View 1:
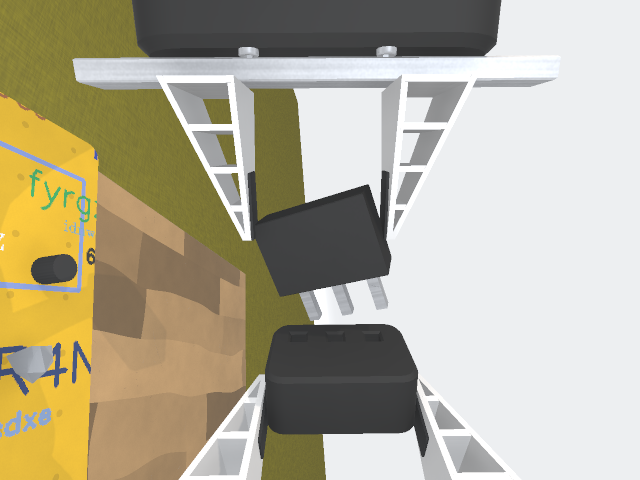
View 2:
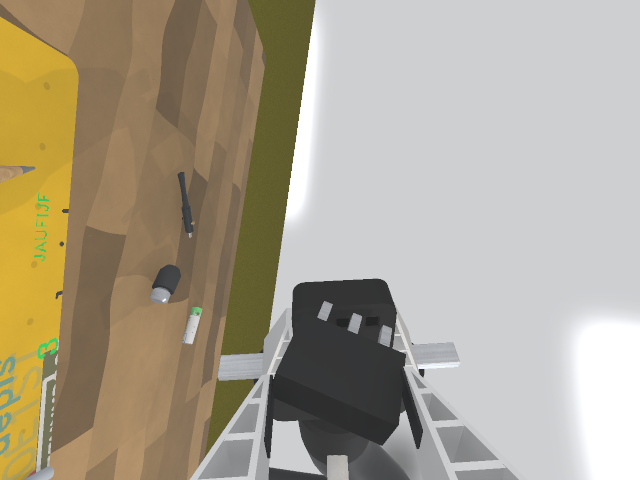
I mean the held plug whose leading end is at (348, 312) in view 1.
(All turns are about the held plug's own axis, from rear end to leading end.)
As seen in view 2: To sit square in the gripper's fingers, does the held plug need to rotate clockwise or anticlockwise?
Anticlockwise
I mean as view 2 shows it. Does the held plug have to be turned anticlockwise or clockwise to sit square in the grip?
Anticlockwise
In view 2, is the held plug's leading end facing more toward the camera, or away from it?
Away
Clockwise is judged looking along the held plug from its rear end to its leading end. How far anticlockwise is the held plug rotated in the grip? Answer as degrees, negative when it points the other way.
-16
